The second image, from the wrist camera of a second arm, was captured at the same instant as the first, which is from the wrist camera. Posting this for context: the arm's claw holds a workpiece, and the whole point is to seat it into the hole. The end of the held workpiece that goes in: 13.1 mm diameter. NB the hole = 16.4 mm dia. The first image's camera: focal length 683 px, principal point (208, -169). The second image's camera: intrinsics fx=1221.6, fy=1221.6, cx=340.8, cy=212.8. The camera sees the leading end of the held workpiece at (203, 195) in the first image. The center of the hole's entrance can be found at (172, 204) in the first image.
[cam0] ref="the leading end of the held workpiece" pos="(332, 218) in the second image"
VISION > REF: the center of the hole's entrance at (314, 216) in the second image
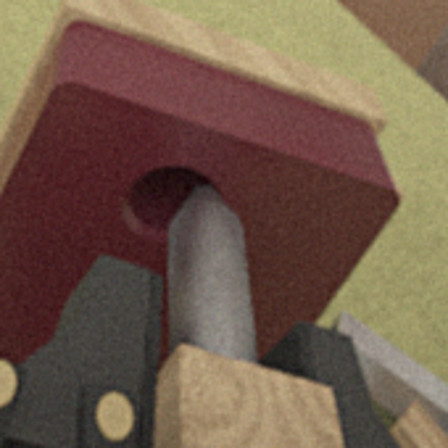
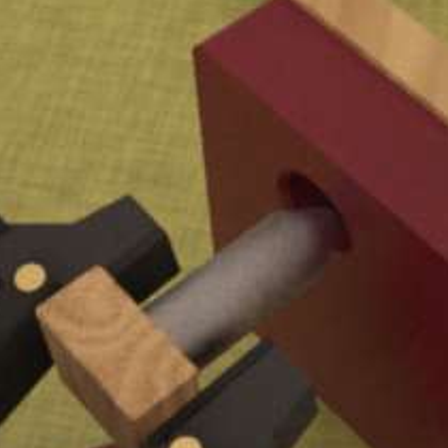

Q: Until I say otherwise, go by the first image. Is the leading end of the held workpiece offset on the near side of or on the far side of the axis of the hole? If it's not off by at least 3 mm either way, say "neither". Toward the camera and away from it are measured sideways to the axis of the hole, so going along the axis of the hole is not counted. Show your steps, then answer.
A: The first image: tip at (203, 195), hole at (172, 204)
The second image: tip at (332, 218), hole at (314, 216)
Let g be the gap along the axis, d the offset away from the first image's camera, and s the offset to the right in the first image
s ≈ 6.0 mm
In the first image it looks -1.3 mm out along the axis: 0.74 g + 0.67 d - 0.02 s = -1.3
In the second image it looks 1.9 mm across the axis (down is positive): 0.82 d + 0.58 s = 1.9
Solving: g = 0.1 mm, d = -1.9 mm
=> neither
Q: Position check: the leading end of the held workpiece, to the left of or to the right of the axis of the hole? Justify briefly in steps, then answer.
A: Tip at (203, 195), hole at (172, 204)
Gap along the axis ≈ 0.1 mm
Pushed straight in, it lands at (203, 194)
Its miss has a component of 31.5 px right
Scale that way ≈ 5.26 px/mm
Offset = 31.5 / 5.26 = 6.0 mm
=> right
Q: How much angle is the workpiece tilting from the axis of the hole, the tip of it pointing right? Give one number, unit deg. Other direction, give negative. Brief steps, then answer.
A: Tip at (203, 195)
30 mm back along its center line: (213, 364)
If it were straight, that would be at (216, 362)
The difference has a component of 2.5 px left
At about 6.73 px/mm, that's 2.5 / 6.73 = 0.4 mm
Its back end leans asin(0.4 / 30) = 1° that way, so its tip points right
=> 1
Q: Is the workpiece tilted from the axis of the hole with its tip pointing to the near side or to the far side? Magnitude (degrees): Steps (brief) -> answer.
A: Tip at (203, 195)
30 mm back along its center line: (213, 364)
If it were straight, that would be at (216, 362)
The difference has a component of 2.0 px to the far side
At about 4.63 px/mm, that's 2.0 / 4.63 = 0.4 mm
Its back end leans asin(0.4 / 30) = 1° that way, so its tip points to the near side
=> 1° to the near side
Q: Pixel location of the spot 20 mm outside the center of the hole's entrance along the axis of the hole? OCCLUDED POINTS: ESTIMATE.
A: (174, 307)
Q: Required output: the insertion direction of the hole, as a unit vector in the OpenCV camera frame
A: [-0.07, -0.32, 0.94]
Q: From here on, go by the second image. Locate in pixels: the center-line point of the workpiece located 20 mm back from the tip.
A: (239, 288)
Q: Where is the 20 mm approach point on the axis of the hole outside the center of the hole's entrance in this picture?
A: (223, 284)
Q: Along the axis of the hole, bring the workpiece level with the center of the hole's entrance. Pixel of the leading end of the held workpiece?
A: (332, 217)
